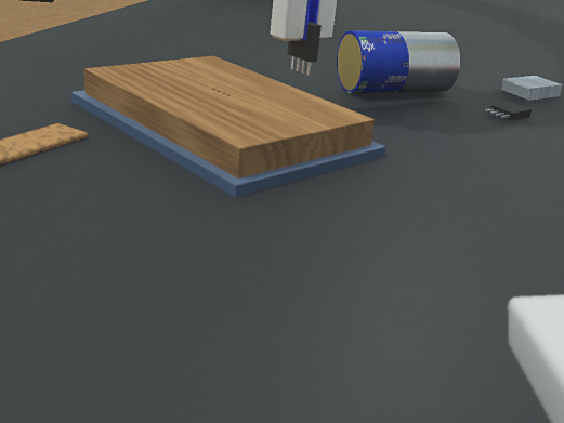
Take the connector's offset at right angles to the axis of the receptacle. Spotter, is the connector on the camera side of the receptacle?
No
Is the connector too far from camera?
Yes
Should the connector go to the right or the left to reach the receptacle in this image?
The left
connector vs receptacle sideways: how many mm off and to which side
34.2 mm, right
